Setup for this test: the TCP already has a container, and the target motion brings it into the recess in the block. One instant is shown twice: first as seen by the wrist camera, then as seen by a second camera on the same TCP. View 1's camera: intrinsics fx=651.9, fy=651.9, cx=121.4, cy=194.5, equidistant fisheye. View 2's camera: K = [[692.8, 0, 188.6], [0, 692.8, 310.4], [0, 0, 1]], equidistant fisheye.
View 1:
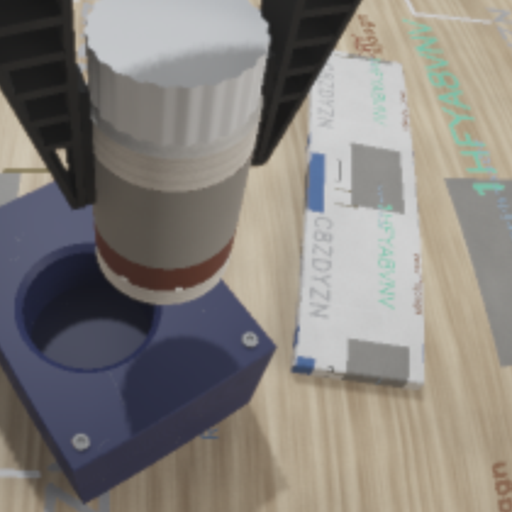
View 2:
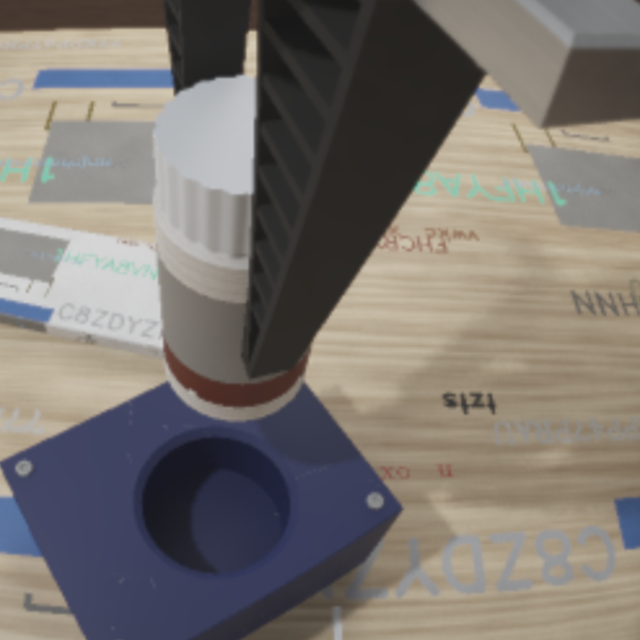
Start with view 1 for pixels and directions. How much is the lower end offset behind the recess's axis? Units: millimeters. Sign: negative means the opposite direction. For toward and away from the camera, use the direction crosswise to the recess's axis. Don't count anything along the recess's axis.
-3.0
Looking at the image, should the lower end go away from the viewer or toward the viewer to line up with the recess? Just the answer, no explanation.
Away
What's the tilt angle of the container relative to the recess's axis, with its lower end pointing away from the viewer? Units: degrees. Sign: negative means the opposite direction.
0
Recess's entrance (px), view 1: x=87, y=304
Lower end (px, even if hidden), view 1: x=163, y=250
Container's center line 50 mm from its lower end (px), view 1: x=174, y=84
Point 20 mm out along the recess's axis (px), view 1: x=83, y=265
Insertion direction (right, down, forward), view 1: [0.00, 0.61, 0.79]
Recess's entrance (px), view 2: x=216, y=499
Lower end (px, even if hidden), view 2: x=235, y=363
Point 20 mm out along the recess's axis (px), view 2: x=219, y=464
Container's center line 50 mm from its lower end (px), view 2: x=247, y=190
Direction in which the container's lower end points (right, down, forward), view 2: [0.01, 0.60, 0.80]
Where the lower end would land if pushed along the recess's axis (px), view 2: x=228, y=431
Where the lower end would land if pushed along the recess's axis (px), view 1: x=157, y=313
